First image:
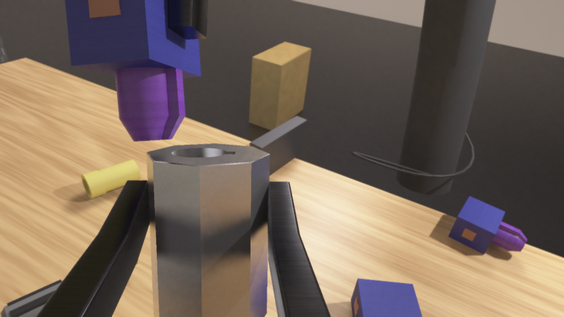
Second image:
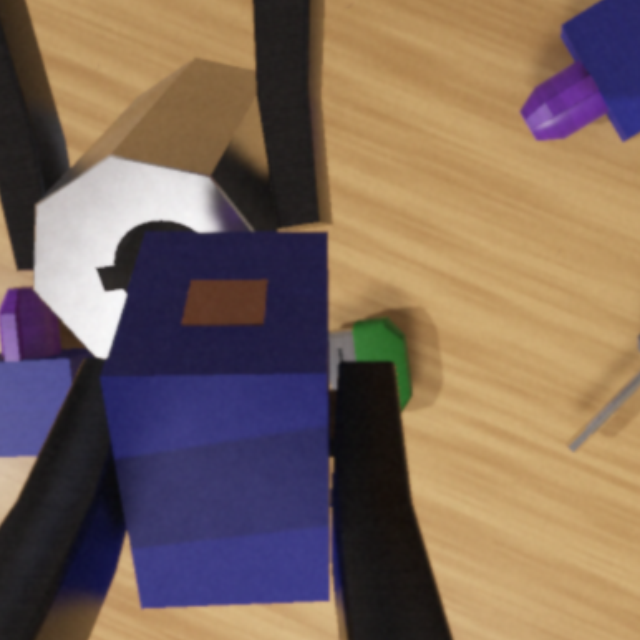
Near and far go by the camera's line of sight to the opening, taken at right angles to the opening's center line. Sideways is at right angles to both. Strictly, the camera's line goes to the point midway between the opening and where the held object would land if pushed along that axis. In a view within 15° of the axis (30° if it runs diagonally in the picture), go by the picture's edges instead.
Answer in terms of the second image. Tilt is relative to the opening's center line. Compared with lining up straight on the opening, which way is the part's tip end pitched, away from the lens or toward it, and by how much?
Toward the lens, 3.0°
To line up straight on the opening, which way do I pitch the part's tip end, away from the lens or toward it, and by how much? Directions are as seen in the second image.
Away from the lens, 3.0°
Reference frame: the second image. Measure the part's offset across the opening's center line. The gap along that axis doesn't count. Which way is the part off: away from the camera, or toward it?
toward
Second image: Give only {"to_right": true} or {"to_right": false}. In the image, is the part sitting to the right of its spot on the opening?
{"to_right": true}
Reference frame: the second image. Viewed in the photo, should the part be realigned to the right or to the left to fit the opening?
Left
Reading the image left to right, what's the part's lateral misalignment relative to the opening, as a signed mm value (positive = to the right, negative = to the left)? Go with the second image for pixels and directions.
+14 mm
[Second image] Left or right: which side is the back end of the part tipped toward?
Right
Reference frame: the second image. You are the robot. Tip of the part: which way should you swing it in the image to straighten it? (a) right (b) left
a
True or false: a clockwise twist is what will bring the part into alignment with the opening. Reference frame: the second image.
False
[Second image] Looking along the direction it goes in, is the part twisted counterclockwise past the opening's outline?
No.
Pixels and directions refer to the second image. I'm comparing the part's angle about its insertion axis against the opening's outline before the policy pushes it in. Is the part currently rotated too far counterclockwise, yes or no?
No.
